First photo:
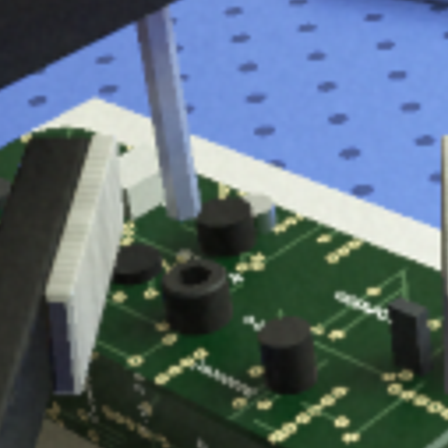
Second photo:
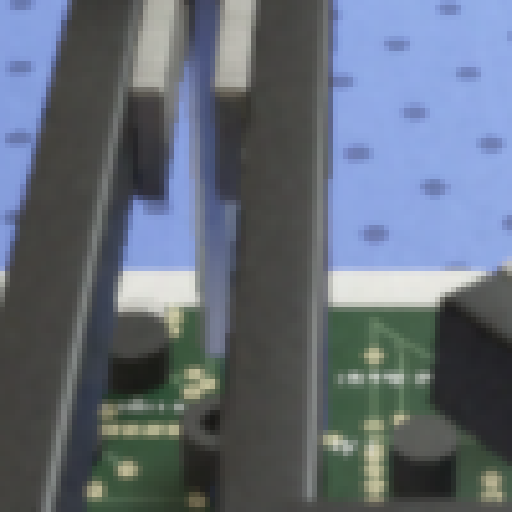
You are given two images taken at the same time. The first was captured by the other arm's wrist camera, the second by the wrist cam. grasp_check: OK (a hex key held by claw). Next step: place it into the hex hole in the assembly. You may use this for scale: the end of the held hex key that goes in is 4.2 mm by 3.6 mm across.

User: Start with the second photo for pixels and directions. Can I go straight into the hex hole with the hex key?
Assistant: Yes. It's lined up and straight, so slide it straight in.
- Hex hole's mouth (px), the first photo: [193, 275]
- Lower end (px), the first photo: [184, 213]
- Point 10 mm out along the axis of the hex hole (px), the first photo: [181, 205]
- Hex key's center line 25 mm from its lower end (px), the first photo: [154, 25]
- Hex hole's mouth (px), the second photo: [222, 421]
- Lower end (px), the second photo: [220, 346]
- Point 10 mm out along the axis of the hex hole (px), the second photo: [219, 337]
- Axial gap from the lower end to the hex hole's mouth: 8.8 mm
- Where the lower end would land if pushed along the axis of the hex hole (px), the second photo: [223, 419]
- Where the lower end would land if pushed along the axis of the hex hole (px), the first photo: [194, 275]
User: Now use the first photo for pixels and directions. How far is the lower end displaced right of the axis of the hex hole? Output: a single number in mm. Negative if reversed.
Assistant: 0.2
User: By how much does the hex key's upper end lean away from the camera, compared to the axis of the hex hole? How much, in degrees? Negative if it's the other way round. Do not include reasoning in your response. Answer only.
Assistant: 0
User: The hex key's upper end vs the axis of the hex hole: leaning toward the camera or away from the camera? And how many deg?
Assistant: 0°
